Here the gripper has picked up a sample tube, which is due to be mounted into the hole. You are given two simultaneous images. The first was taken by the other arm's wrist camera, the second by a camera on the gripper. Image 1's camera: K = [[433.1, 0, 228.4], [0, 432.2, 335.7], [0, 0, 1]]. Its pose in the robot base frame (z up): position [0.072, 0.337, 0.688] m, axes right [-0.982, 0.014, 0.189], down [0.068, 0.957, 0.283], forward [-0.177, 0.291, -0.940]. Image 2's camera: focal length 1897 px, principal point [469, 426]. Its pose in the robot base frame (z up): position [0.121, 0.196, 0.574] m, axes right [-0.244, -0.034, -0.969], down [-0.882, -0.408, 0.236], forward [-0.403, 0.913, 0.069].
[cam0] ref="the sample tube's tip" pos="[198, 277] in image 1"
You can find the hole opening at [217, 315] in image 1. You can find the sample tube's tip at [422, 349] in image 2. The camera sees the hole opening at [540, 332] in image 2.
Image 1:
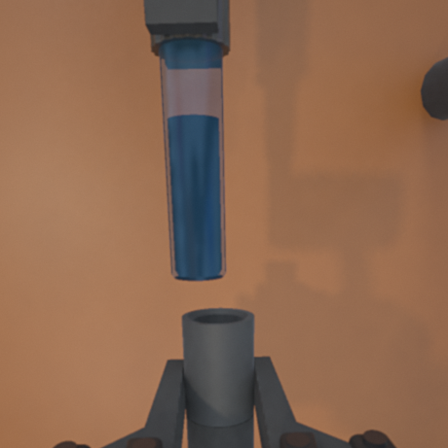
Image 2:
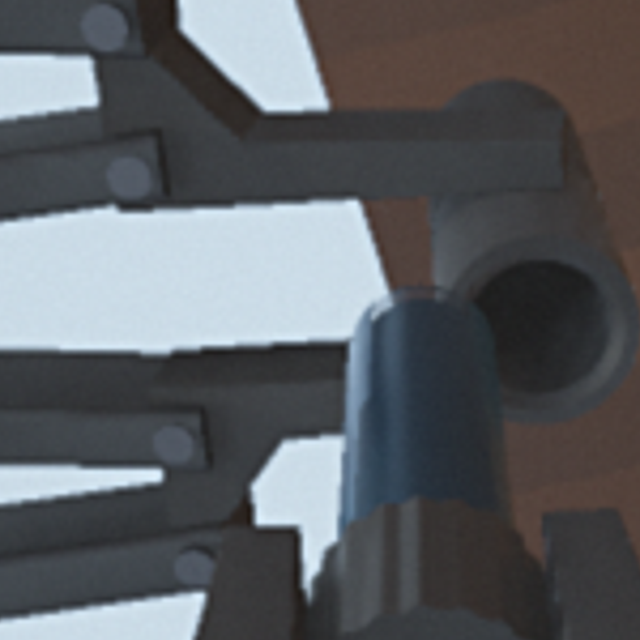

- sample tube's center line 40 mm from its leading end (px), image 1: [192, 85]
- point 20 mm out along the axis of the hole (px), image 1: [216, 239]
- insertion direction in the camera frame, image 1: [0.02, 0.96, 0.28]
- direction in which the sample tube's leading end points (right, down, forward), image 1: [0.02, 0.96, 0.29]
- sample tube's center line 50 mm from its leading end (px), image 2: [429, 634]
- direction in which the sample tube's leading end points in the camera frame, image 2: [-0.03, -0.41, 0.91]
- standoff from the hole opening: 12.2 mm
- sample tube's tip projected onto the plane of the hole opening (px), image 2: [419, 301]
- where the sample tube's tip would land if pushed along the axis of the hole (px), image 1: [200, 327]
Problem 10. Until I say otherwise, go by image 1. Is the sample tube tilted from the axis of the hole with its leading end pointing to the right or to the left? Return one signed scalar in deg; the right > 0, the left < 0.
0
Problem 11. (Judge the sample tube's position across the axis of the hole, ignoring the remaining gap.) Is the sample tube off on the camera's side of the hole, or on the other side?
the camera's side
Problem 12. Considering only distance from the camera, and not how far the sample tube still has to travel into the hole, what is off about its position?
It is too close to the camera
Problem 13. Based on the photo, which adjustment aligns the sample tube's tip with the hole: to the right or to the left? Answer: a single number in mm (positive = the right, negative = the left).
+4.5
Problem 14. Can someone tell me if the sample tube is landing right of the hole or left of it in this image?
It's landing left of it.
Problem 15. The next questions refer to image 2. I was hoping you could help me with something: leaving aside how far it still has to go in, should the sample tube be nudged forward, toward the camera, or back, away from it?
back
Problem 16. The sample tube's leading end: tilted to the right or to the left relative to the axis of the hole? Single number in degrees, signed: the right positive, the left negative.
+1
